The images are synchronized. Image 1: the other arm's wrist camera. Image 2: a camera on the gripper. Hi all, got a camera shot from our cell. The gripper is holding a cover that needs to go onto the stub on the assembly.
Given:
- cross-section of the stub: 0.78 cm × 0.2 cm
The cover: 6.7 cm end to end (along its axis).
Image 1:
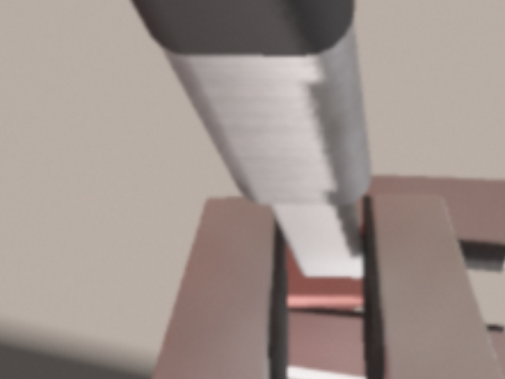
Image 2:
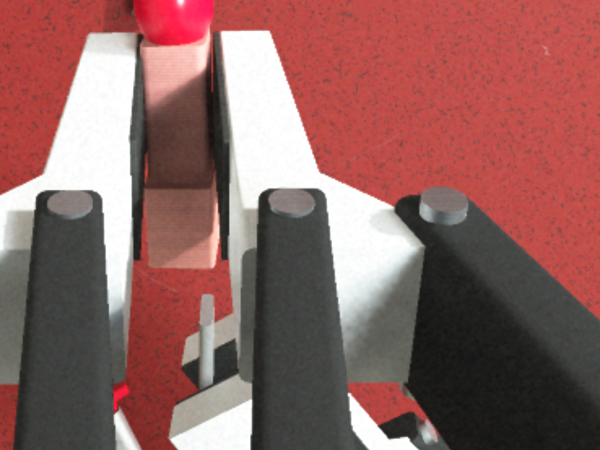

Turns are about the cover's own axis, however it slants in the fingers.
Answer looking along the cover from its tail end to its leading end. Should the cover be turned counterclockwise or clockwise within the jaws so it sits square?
Counterclockwise

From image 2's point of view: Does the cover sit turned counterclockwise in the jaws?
No

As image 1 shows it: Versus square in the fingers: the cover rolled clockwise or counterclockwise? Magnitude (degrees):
Counterclockwise, 7°

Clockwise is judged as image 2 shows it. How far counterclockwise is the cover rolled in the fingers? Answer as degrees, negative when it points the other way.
-7
